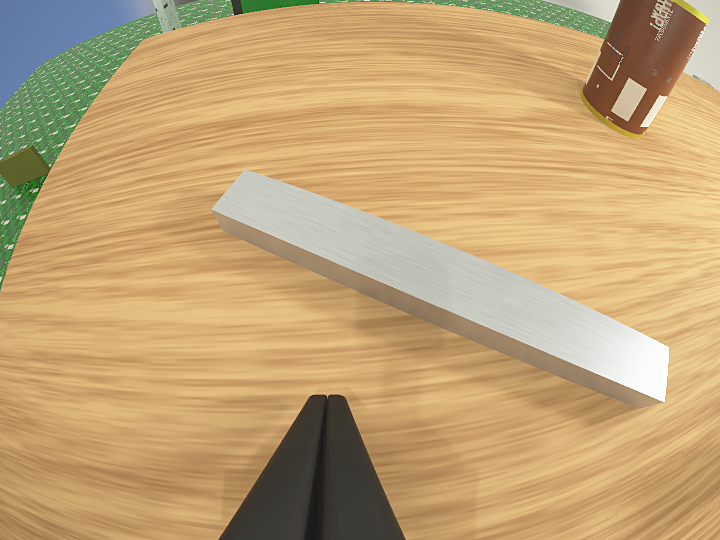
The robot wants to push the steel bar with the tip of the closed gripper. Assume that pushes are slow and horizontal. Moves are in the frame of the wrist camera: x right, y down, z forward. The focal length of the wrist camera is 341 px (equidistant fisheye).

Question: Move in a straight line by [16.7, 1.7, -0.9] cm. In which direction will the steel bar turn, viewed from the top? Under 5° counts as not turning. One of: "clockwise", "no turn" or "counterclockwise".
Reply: no turn

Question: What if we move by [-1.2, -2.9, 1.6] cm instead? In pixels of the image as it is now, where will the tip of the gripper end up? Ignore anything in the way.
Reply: [297, 305]

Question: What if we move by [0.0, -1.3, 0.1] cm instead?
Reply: [327, 359]

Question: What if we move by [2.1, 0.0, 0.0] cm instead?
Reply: [390, 398]

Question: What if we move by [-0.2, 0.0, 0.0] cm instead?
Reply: [322, 398]

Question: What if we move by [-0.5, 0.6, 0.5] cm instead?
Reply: [313, 409]
